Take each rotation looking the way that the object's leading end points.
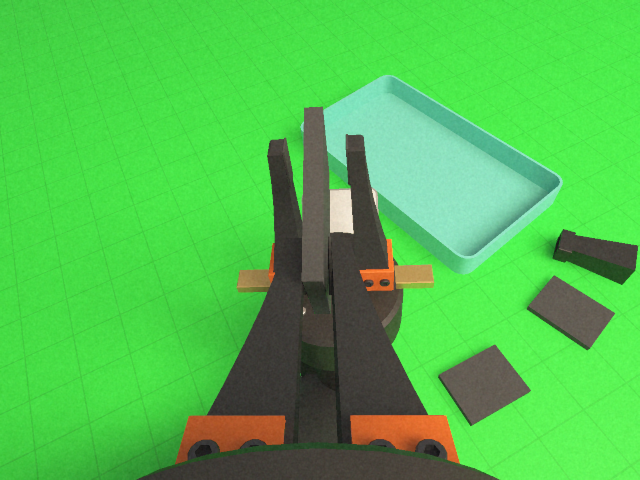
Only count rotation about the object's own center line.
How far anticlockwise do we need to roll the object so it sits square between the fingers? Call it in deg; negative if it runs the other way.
-4
